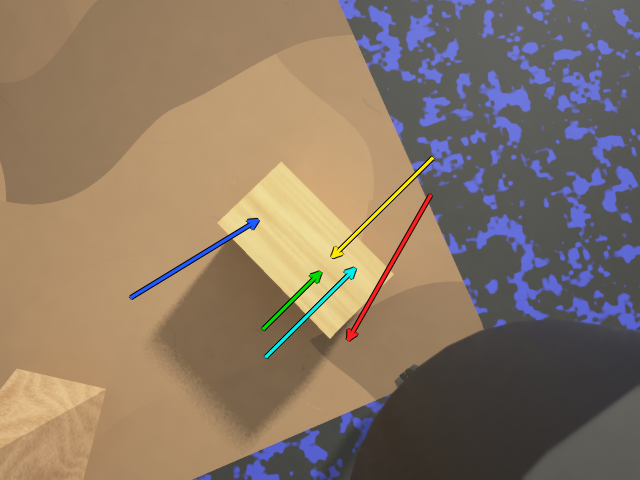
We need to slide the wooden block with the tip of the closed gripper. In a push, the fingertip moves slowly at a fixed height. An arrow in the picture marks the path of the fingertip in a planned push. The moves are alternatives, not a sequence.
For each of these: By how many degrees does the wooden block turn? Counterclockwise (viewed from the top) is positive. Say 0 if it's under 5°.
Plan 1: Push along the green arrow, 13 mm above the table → 26
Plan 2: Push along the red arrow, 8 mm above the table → -39
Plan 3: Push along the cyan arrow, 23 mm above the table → 42
